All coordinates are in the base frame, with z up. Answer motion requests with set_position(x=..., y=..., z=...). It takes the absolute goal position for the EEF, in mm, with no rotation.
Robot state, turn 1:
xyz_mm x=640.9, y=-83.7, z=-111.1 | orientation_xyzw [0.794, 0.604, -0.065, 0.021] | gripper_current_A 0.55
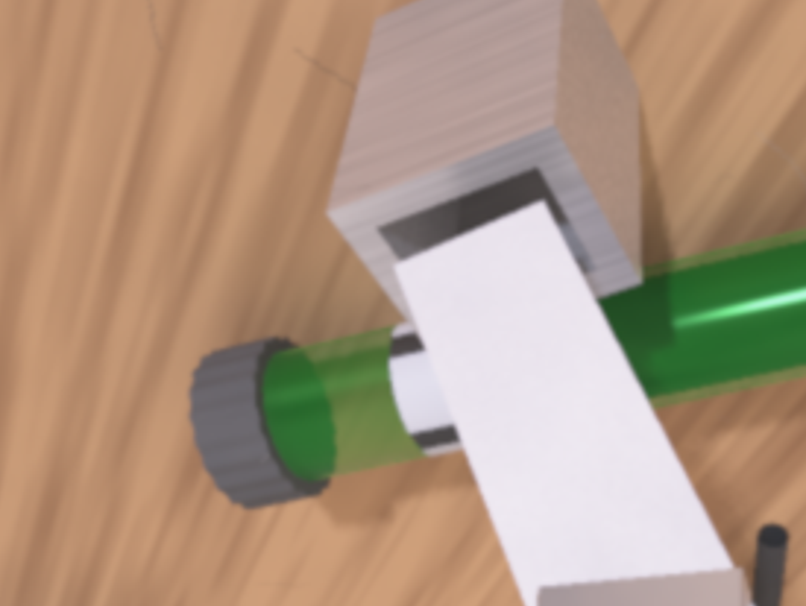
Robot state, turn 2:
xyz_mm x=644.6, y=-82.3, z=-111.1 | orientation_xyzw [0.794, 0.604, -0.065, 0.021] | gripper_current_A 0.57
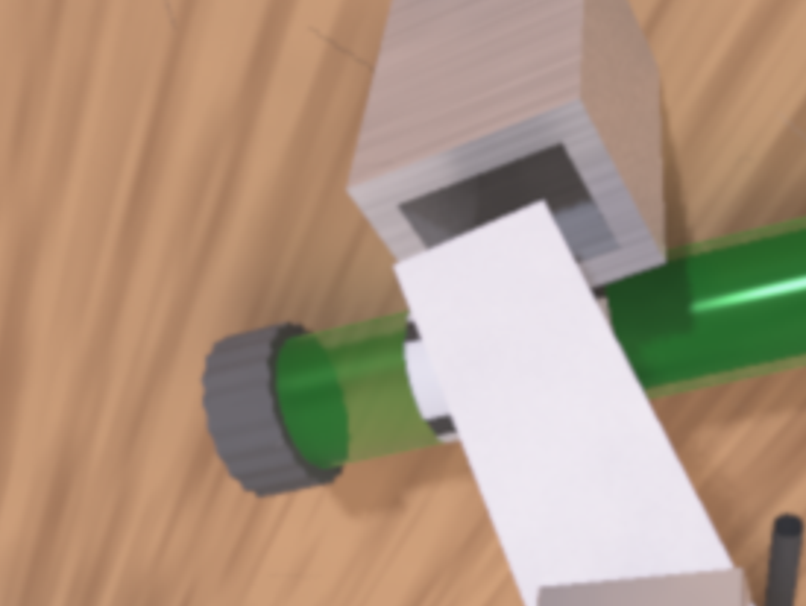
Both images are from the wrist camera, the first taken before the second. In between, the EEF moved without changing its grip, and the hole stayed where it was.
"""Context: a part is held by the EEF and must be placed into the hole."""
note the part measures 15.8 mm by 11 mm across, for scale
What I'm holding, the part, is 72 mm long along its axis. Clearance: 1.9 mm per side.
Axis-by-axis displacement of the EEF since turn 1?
x=3.7, y=1.4, z=0.0
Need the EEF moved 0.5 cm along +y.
set_position(x=644.6, y=-77.3, z=-111.1)
